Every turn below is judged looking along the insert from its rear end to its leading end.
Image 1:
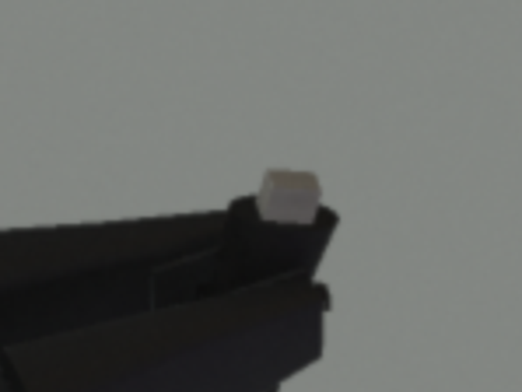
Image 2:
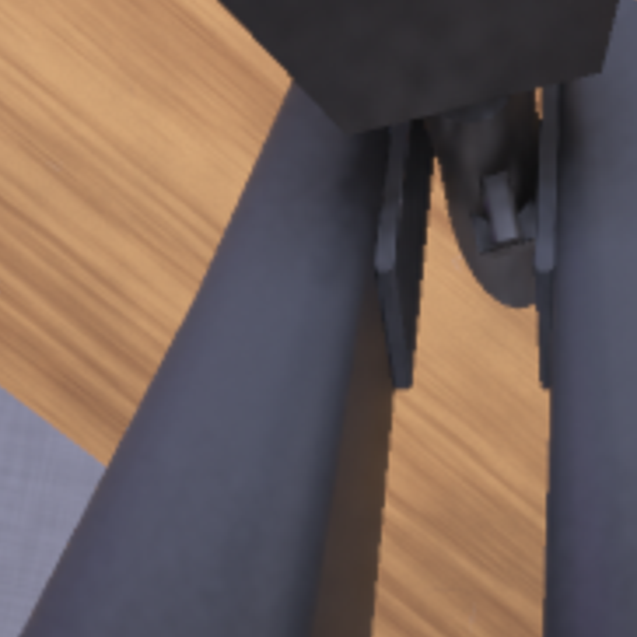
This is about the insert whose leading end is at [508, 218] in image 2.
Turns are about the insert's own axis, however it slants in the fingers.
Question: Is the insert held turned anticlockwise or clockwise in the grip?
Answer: Anticlockwise
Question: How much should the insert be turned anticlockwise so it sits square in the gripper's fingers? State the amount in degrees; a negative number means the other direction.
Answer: -14.1
